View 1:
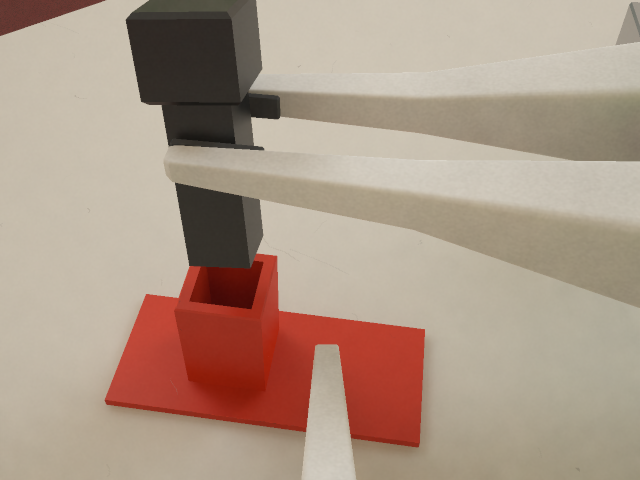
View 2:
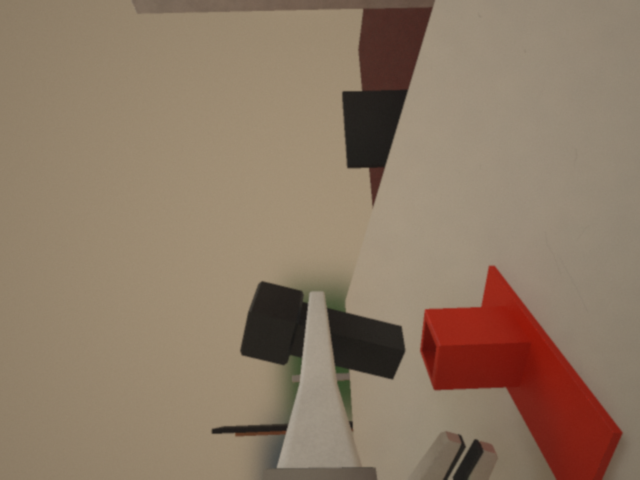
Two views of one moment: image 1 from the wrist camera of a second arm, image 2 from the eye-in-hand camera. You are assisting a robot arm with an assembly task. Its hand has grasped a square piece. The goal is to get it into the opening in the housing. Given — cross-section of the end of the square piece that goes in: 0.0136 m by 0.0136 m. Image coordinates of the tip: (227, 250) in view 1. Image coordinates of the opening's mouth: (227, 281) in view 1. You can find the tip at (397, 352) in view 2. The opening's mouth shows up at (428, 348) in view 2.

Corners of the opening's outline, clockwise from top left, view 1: (204, 254), (263, 261), (251, 309), (189, 301)
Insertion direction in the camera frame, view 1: [-0.03, 0.68, 0.74]
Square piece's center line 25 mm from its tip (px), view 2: (329, 336)
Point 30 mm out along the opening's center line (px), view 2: (345, 351)
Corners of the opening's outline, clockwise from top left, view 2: (425, 319), (436, 346), (432, 378), (421, 350)
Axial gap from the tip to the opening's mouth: 11 mm
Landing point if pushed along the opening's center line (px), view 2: (429, 351)
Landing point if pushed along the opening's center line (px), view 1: (230, 282)

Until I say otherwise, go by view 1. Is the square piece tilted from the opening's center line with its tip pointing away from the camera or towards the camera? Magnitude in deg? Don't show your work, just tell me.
Towards, 16 deg

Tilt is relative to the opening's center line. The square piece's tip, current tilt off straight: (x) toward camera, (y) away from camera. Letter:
x

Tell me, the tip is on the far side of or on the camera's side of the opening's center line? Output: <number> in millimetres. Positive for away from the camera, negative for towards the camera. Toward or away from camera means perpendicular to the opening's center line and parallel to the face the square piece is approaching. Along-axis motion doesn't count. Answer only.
-1

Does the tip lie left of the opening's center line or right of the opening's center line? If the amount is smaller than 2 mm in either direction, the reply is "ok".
ok

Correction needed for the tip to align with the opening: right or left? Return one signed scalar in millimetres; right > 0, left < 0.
-1

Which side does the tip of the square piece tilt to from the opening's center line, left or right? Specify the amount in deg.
Right, 2 deg

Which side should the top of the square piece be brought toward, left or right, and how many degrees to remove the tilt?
Right, 2°

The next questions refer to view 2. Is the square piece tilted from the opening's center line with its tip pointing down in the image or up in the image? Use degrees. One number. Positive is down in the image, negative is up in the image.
15

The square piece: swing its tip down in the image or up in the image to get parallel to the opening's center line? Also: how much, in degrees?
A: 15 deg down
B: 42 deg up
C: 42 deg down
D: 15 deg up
D
